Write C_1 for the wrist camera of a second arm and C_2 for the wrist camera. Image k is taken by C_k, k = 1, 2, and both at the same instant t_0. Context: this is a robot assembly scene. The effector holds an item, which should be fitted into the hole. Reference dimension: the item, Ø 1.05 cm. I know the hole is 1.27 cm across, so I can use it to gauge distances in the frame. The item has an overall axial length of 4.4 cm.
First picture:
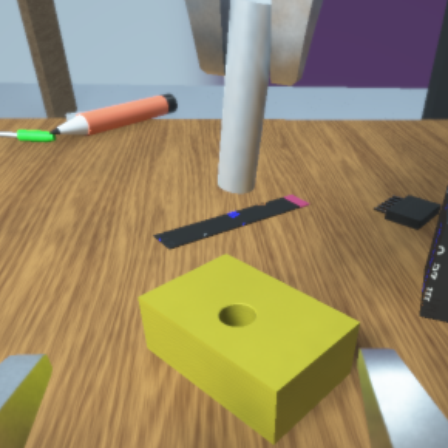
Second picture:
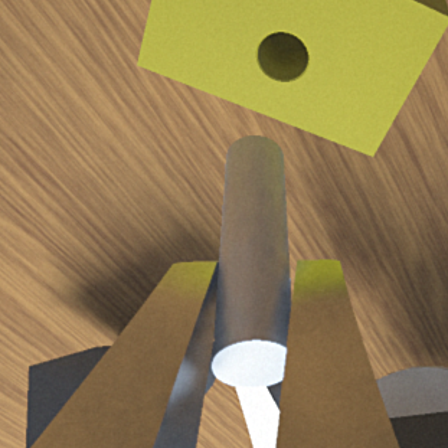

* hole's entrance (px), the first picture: (237, 314)
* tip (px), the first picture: (236, 184)
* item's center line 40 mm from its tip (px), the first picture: (253, 18)
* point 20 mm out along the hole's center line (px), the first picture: (236, 264)
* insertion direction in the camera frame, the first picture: [-0.04, 0.80, 0.60]
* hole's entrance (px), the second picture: (283, 57)
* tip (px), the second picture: (255, 158)
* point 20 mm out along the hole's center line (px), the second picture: (272, 95)
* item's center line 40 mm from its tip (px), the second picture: (254, 340)
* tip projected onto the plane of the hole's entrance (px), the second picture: (282, 54)
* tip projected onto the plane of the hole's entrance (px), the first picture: (238, 313)

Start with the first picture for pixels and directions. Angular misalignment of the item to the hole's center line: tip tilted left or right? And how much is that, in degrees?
left, 6 degrees

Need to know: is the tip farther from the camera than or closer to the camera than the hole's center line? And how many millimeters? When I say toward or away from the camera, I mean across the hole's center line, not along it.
farther, 1 mm

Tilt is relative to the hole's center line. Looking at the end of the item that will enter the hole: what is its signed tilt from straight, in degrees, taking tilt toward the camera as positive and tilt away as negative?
-6°

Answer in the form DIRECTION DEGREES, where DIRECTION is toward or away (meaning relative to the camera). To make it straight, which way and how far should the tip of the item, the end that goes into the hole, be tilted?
toward 6

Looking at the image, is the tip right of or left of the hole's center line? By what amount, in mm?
0 mm
